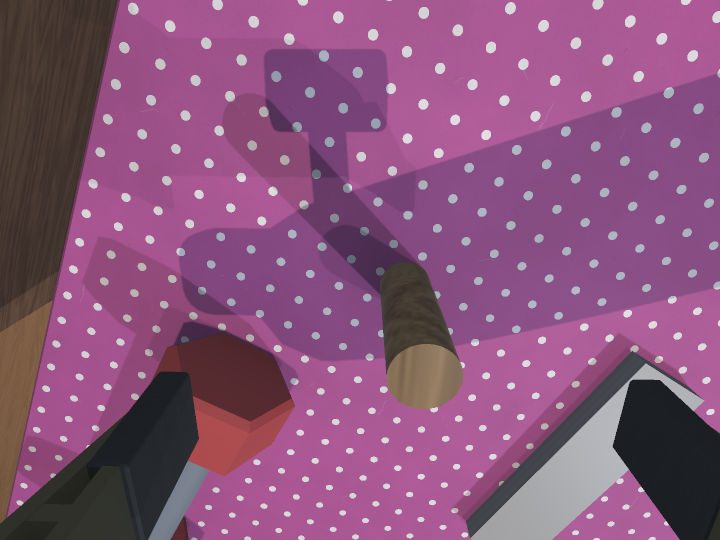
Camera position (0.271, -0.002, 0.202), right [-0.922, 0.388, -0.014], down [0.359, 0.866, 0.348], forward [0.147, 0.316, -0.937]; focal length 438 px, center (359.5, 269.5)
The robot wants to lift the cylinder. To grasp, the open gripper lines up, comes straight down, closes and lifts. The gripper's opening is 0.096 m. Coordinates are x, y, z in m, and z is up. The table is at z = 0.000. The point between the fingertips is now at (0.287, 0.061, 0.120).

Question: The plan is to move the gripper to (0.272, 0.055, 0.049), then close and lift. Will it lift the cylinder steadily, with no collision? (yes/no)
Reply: no
